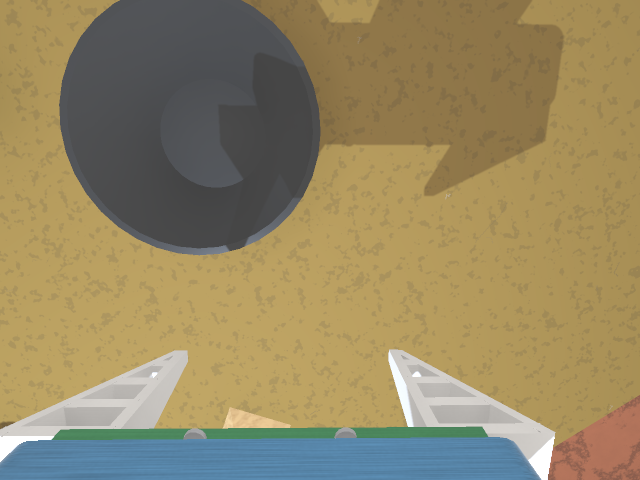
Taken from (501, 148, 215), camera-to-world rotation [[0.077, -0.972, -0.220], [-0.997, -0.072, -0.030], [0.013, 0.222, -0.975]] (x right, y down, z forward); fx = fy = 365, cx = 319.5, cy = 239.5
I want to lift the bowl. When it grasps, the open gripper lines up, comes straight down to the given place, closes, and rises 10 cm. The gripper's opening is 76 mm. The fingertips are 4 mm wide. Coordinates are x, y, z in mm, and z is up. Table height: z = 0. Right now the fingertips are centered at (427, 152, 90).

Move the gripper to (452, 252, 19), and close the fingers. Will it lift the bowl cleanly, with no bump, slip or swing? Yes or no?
No

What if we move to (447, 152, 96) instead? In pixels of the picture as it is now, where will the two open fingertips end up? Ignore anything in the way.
(181, 313) and (398, 312)

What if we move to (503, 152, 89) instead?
(187, 147) and (415, 148)

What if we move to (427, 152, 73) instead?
(201, 334) and (380, 334)

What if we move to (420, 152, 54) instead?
(213, 328) and (372, 327)
